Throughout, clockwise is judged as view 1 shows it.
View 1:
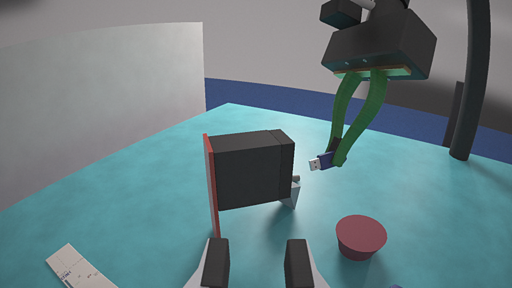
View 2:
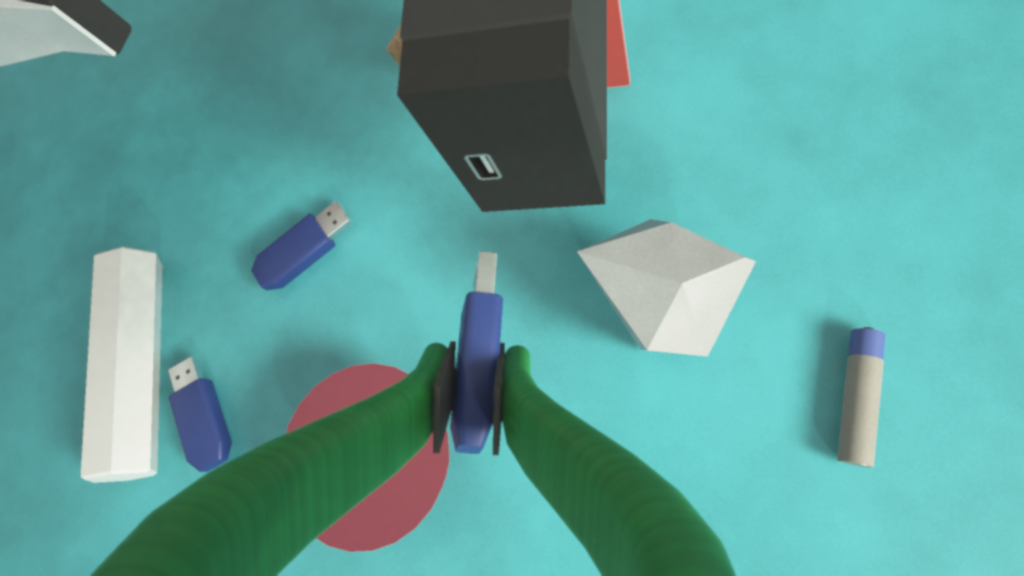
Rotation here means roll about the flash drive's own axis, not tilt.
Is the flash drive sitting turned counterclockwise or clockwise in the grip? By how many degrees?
9° counterclockwise
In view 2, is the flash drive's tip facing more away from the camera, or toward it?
away
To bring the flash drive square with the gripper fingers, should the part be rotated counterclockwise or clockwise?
clockwise
